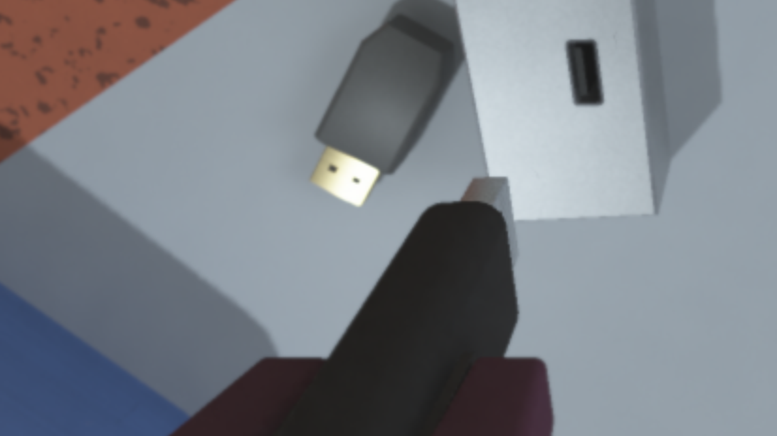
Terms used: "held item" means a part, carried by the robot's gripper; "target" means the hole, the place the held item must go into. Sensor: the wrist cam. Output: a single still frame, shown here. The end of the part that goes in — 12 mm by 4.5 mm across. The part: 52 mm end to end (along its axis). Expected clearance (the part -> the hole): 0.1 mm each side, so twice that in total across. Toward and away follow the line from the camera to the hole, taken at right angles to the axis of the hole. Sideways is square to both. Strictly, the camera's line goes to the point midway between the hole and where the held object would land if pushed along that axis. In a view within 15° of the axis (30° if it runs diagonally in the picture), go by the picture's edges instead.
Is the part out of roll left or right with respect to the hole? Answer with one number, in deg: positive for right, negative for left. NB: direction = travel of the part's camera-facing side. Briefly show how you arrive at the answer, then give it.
Across its tip, its midline runs from x=478, y=217 to x=514, y=216
Matched to the hole, that would run from x=478, y=218 to x=514, y=216
So it's rolled about 2° right
=> 2
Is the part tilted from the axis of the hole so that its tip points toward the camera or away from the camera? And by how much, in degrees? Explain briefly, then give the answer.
If it were straight, the part would be seen about 35° from end-on
It's seen about 33° from end-on
Its back end leans 35 - 33 = 2° toward the camera, so its tip points away from the camera
=> Away, 2°
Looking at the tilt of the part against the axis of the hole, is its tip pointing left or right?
Left
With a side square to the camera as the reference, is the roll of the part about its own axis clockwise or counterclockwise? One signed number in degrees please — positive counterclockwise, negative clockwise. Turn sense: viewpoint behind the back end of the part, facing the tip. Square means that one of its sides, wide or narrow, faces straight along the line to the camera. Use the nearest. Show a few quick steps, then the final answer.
Across its tip, its midline runs from x=478, y=217 to x=514, y=216
Square to the camera, that would run from x=479, y=210 to x=512, y=223
So it's rolled about 29° counterclockwise
=> 29
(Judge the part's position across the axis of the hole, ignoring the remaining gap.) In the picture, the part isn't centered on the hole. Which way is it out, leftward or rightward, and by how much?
Leftward, 1.3 mm
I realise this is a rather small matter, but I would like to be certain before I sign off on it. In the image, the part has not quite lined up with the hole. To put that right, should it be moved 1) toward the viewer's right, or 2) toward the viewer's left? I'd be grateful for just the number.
1
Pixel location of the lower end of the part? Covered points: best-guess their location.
x=496, y=217
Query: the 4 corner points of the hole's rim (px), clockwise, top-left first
x=567, y=43, x=593, y=41, x=601, y=102, x=576, y=103
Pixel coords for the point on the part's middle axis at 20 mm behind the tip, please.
x=451, y=308
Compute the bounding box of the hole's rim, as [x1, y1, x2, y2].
[567, 41, 601, 103]
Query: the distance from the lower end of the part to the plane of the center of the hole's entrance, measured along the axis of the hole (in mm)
54.4 mm
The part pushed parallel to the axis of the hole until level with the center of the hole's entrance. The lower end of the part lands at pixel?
x=580, y=67
